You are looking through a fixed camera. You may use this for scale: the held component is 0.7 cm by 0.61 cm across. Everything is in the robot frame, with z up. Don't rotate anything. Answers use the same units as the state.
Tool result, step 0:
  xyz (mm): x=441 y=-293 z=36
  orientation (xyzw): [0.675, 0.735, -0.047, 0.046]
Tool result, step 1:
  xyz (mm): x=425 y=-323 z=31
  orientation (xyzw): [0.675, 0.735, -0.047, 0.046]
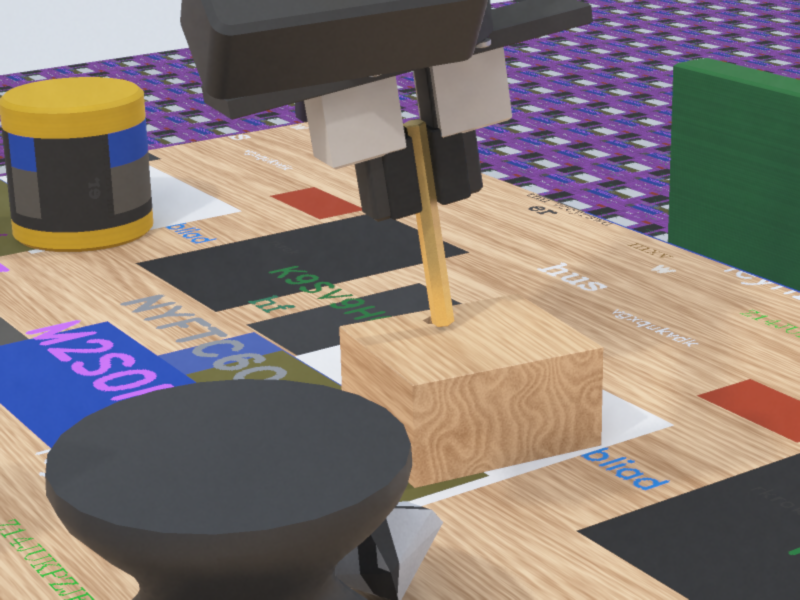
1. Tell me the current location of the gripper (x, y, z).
x=425 y=-323 z=31
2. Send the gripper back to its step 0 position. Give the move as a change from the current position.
x=16 y=30 z=5
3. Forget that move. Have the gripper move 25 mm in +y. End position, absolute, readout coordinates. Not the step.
x=425 y=-298 z=31
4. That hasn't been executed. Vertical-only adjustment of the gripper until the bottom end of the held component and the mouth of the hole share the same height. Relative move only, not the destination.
x=0 y=0 z=-2
